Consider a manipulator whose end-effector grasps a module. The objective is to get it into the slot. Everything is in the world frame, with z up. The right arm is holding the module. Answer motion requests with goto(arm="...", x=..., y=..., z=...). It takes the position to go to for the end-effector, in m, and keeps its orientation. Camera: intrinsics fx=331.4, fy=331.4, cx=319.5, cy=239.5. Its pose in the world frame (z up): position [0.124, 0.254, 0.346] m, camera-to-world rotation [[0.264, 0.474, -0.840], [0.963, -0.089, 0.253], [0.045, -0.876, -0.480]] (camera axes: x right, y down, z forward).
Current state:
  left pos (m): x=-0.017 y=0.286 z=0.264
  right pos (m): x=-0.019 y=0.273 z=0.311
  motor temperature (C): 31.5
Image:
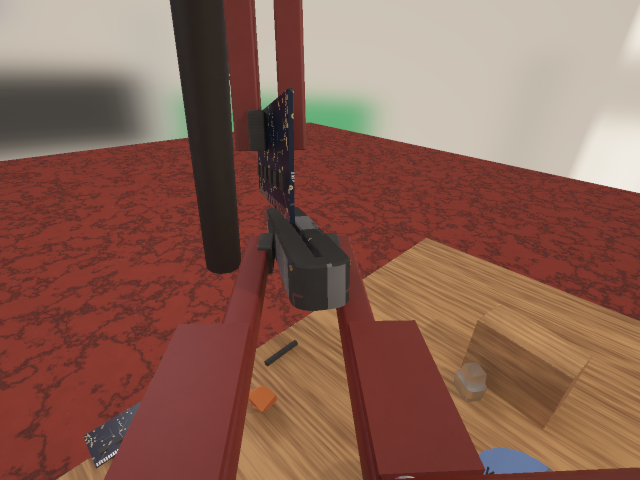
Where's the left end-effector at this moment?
x=-0.017 y=0.286 z=0.264
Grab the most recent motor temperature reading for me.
31.5 C
